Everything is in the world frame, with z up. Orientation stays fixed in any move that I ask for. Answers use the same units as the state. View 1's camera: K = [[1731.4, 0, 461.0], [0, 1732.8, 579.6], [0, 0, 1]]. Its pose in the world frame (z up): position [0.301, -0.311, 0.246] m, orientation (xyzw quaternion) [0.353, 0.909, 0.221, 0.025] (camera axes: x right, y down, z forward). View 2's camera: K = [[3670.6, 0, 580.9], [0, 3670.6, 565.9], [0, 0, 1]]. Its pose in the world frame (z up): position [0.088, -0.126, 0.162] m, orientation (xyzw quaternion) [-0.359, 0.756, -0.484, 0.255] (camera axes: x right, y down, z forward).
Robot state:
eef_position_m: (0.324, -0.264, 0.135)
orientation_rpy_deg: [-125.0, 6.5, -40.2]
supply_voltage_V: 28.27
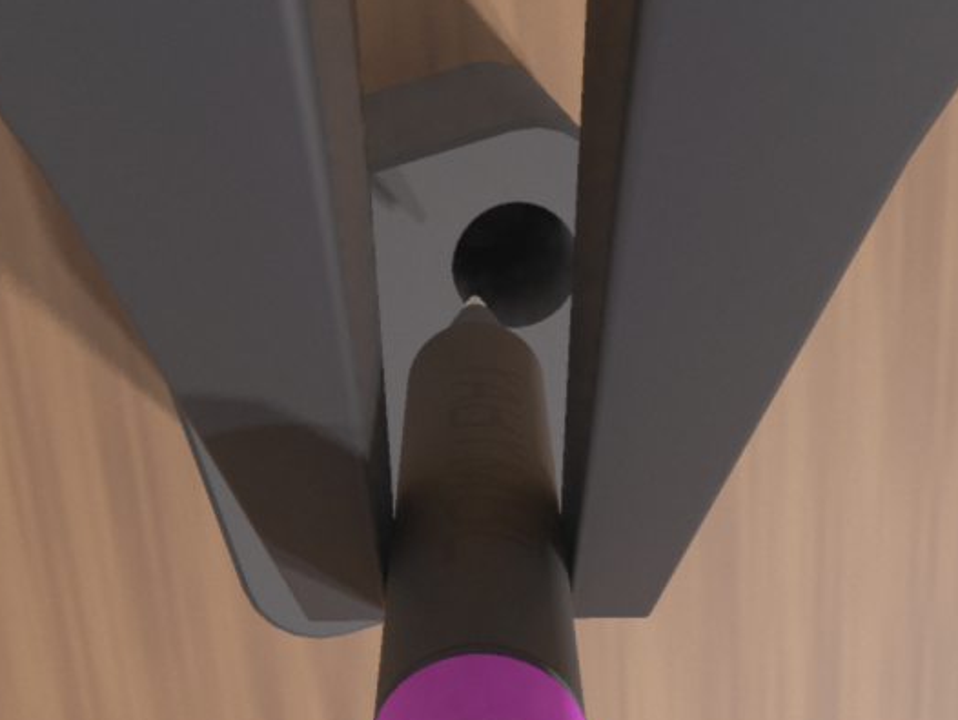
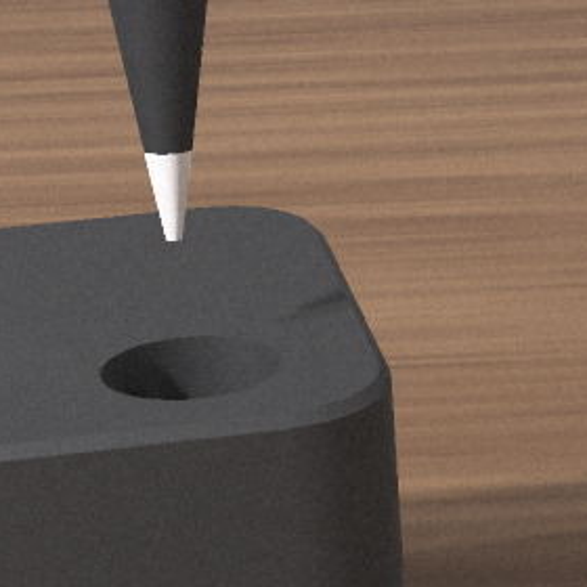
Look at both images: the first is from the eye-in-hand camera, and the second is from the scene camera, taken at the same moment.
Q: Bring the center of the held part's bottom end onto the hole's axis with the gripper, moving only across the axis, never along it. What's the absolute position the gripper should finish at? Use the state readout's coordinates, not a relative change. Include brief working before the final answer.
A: Now at (0.324, -0.264, 0.135)
Move by (-0.005, 0.002, 0.000)
x: 0.324 - 0.005 = 0.319
y: -0.264 + 0.002 = -0.262
z: 0.135 + 0.000 = 0.135
=> (0.319, -0.262, 0.135)
